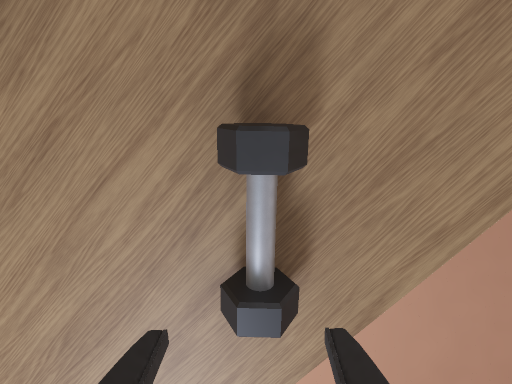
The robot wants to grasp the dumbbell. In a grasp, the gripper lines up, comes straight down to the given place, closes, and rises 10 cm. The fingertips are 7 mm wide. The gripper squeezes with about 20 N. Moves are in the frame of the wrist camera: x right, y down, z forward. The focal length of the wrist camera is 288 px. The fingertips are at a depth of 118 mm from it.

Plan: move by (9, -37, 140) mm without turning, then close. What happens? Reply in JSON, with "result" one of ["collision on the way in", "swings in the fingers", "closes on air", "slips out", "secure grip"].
{"result": "secure grip"}

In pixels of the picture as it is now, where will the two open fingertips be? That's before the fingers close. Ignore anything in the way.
(225, 217) and (296, 215)

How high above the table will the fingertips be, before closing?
3 mm
